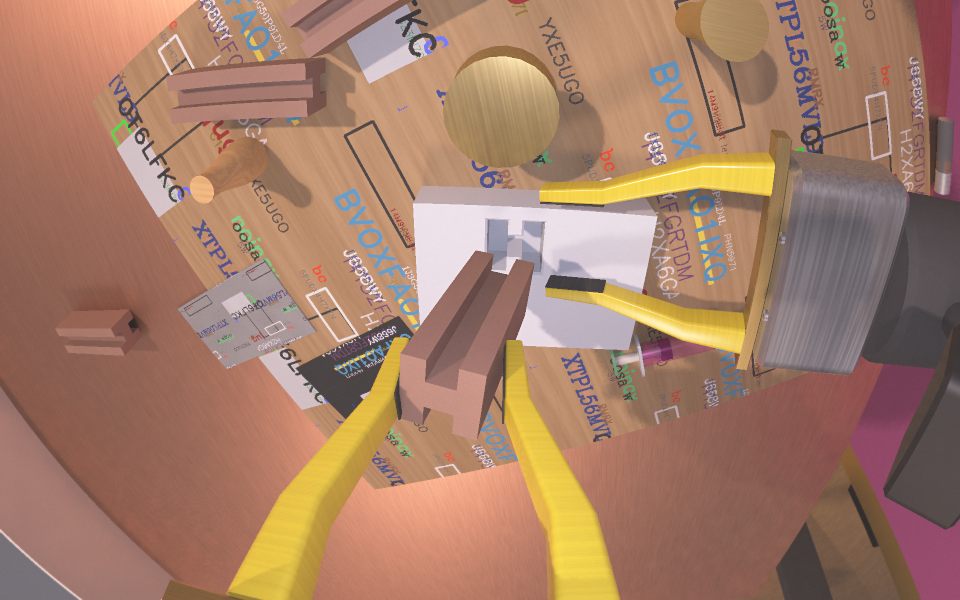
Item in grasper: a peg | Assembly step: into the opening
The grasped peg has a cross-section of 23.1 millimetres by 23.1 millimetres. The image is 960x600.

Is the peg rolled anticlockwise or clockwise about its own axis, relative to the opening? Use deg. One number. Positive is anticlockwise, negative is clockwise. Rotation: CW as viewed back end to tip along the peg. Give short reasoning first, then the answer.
Across its tip, its midline runs from [472, 276] to [529, 289]
Matched to the opening, that would run from [472, 279] to [530, 287]
So it's rolled about 5° clockwise
Answer: -5
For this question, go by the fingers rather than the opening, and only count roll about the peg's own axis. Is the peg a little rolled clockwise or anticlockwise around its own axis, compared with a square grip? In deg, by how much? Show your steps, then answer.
Across its tip, its midline runs from [472, 276] to [529, 289]
Square in the fingers, that would run from [472, 280] to [530, 286]
So it's rolled about 7° clockwise
Answer: 7 deg clockwise
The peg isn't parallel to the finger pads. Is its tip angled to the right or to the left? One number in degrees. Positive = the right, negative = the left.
12
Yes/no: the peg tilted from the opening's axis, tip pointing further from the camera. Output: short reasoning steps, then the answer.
Tip at [500, 283]
50 mm back along its center line: [464, 352]
If it were straight, that would be at [495, 367]
The difference has a component of 11.2 px nearer to the camera
At about 2.5 px/mm, that's 11.2 / 2.5 = 4.5 mm
Its back end leans asin(4.5 / 50) = 5° that way, so its tip points further from the camera
Answer: Yes
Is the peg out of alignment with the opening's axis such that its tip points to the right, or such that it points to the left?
Right
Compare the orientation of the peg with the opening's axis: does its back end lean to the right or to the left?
Left
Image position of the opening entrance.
[515, 247]
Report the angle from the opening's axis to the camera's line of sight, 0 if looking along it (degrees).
27
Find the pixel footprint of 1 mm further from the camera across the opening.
2.0
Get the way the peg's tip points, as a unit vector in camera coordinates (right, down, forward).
[0.25, -0.45, 0.86]
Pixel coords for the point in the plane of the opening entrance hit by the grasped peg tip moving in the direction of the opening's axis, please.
[503, 248]
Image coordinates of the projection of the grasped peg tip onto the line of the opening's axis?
[514, 282]
